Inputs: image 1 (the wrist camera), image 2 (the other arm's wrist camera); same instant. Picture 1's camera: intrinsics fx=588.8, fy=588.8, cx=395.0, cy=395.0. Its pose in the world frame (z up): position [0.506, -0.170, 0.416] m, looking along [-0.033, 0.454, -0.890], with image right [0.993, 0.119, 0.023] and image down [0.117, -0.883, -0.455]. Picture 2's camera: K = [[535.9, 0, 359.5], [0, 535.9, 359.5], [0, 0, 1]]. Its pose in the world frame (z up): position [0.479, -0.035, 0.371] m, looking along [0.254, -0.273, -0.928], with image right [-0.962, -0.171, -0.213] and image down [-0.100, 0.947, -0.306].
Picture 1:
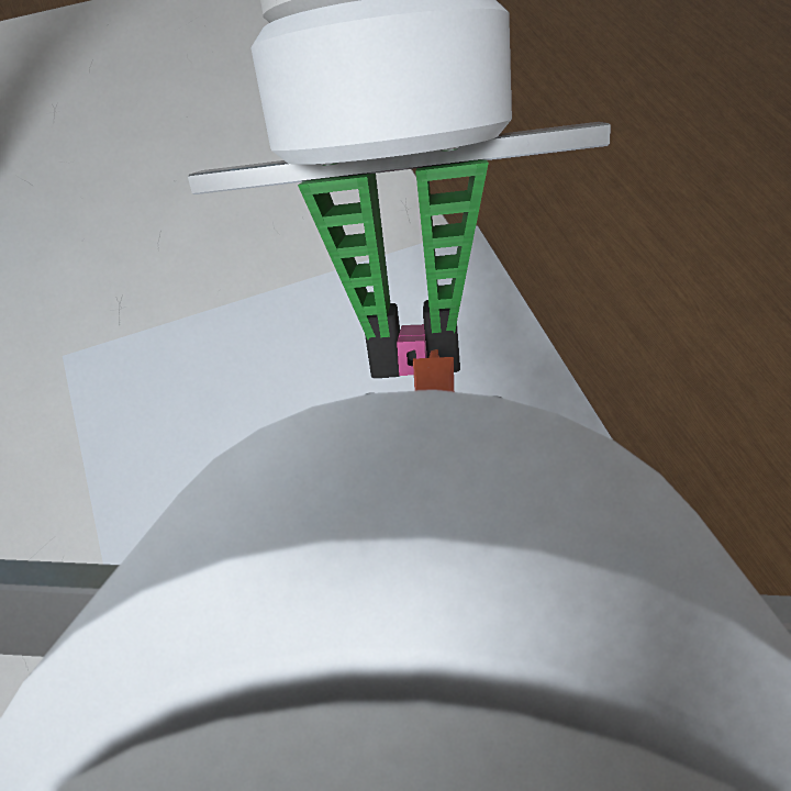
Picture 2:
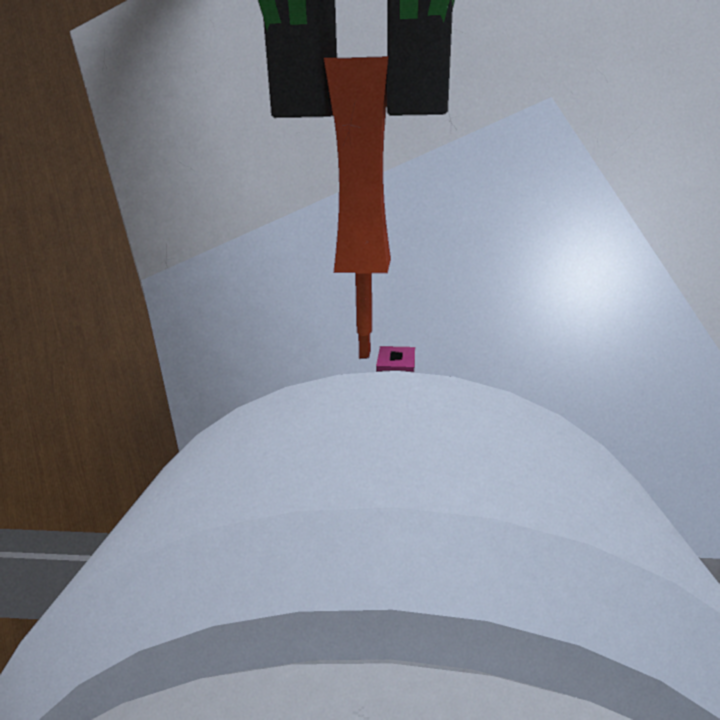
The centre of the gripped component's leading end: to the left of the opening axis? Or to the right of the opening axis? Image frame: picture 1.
Right
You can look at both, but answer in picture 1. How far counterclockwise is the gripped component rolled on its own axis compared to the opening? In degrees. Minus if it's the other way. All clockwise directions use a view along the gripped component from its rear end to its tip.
0
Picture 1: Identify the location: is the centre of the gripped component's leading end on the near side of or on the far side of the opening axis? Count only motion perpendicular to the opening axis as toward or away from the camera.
Near side
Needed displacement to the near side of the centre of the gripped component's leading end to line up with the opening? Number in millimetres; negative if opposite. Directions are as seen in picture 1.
-1.4
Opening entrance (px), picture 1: [411, 358]
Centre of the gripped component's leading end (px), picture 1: [434, 356]
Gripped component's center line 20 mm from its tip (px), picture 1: [434, 376]
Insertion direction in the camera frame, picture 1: [0.07, -0.35, 0.94]
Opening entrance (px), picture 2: [396, 355]
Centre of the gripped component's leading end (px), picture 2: [364, 355]
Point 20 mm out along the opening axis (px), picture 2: [397, 273]
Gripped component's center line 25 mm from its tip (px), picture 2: [363, 250]
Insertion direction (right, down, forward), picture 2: [0.02, 0.91, 0.42]
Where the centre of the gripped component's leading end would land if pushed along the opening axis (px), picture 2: [364, 355]
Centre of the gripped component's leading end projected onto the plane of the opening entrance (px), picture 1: [434, 356]
